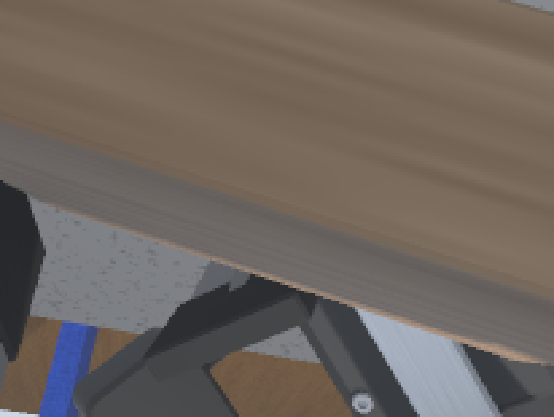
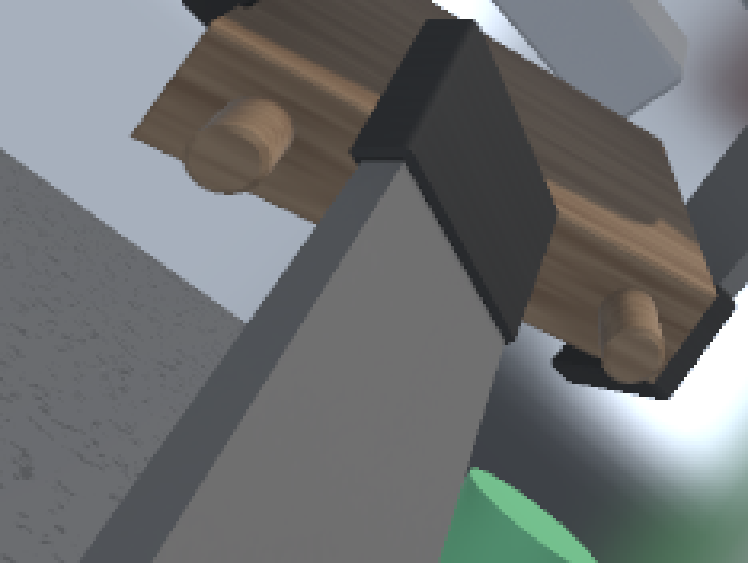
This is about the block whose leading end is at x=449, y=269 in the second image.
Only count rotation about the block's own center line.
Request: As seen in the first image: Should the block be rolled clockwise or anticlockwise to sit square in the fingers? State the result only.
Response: Anticlockwise

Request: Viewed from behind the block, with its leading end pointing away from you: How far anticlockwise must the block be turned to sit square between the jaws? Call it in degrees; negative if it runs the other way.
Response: 18.7
